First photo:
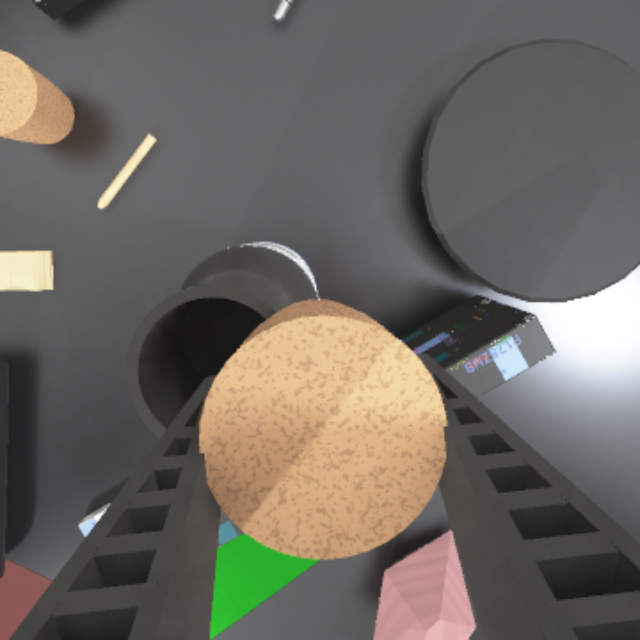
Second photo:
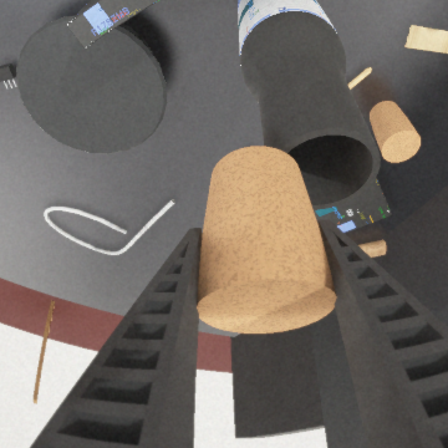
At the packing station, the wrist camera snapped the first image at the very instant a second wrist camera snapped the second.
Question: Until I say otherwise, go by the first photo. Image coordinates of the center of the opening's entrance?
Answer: (213, 371)

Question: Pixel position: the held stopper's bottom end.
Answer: (317, 363)

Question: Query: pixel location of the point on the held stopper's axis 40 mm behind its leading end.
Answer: (323, 426)

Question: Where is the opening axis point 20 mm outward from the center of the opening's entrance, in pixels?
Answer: (195, 398)

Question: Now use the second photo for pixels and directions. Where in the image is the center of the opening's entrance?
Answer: (325, 173)

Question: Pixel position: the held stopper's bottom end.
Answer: (256, 179)

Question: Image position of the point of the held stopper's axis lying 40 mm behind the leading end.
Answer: (265, 292)

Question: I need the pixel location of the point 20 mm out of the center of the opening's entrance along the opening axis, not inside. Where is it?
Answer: (337, 221)

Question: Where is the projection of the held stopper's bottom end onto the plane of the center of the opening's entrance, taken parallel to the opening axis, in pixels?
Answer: (255, 176)

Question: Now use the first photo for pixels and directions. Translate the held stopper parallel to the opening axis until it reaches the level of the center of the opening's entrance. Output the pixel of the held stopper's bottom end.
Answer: (316, 362)

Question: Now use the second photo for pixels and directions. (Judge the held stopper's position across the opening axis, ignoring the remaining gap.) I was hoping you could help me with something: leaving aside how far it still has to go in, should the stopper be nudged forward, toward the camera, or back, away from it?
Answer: back

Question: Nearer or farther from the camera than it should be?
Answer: nearer
